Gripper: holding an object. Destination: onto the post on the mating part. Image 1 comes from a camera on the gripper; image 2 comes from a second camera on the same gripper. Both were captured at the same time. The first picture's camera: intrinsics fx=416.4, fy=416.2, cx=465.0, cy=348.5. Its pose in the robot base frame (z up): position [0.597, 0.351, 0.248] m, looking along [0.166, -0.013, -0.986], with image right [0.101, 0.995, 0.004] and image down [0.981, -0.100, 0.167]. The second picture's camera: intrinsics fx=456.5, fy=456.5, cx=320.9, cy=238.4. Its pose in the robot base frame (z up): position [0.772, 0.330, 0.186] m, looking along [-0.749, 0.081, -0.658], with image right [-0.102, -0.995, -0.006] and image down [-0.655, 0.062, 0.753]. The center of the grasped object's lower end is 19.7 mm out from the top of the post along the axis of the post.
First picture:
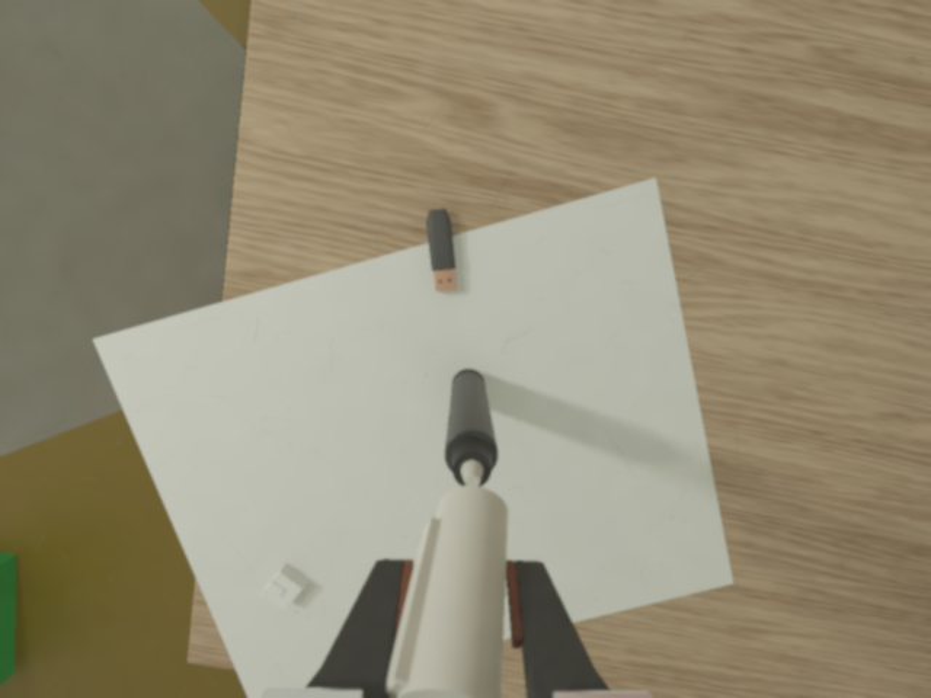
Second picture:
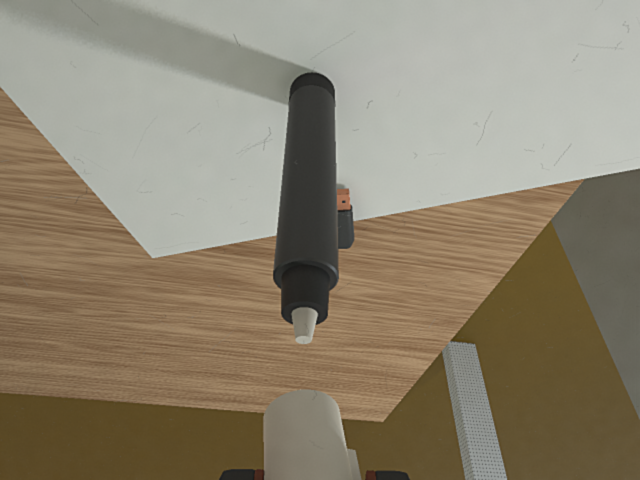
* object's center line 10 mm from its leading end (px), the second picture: [305, 451]
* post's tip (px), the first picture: [472, 482]
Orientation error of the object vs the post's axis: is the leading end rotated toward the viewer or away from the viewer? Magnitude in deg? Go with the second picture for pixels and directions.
20° away
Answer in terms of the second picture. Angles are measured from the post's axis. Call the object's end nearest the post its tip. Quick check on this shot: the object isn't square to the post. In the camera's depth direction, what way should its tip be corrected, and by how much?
Toward the camera, 20°
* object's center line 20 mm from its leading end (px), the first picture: [464, 581]
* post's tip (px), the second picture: [303, 340]
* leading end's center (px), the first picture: [473, 509]
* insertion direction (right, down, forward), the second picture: [0.01, -0.75, 0.66]
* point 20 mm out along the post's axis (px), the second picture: [301, 413]
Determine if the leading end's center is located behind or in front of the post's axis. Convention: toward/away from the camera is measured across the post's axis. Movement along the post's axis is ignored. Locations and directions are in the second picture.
behind
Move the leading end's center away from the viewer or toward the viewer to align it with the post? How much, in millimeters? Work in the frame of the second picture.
2 mm toward
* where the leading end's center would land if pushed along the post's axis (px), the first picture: [472, 475]
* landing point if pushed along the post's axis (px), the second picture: [304, 343]
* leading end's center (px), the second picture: [301, 415]
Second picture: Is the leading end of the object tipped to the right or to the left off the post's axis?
left
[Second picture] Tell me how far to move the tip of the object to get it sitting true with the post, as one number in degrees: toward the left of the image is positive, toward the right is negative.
-6°
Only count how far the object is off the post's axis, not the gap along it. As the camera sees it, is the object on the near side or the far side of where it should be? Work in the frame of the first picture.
the near side
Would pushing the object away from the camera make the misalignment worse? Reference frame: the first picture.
No
